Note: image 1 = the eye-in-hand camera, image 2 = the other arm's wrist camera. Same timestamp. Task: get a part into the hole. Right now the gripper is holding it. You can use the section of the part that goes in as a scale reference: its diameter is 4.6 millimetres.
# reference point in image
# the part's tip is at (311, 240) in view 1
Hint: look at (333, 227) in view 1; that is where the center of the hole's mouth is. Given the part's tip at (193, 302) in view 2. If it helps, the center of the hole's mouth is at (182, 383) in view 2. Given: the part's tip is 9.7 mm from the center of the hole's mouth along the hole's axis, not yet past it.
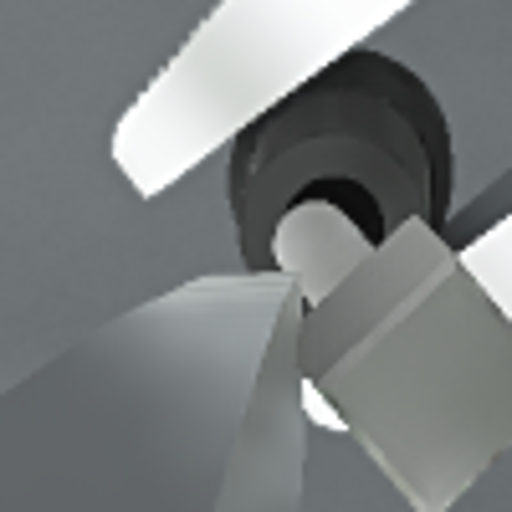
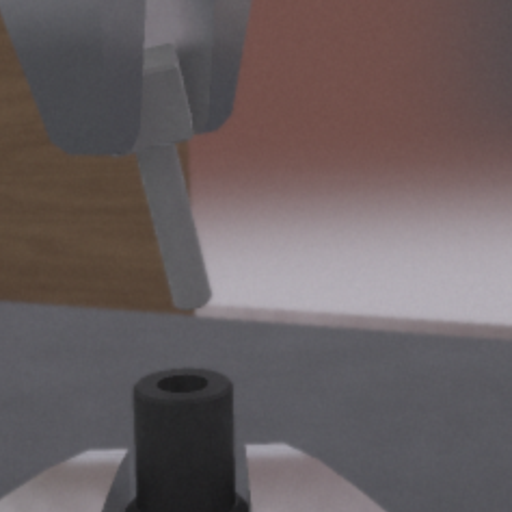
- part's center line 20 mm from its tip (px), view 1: (395, 335)
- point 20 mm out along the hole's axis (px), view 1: (323, 301)
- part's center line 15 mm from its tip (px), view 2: (164, 185)
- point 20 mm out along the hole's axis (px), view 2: (177, 216)
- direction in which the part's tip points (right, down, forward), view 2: [0.21, 0.94, 0.26]
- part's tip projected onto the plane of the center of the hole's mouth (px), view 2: (196, 383)
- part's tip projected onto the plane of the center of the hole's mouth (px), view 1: (317, 207)
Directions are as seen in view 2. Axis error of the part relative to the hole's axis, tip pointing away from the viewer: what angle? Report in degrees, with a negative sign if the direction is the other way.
10
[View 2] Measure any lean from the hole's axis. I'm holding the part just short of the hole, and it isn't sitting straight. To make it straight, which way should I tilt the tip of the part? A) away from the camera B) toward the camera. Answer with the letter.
B
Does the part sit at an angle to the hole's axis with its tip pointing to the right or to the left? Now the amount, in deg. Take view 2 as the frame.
12° right
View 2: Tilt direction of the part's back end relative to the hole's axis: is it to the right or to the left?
left
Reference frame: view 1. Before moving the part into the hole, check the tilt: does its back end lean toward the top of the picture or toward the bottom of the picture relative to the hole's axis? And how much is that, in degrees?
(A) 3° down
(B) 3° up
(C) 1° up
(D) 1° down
A
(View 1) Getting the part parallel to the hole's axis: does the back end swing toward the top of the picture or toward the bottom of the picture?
up
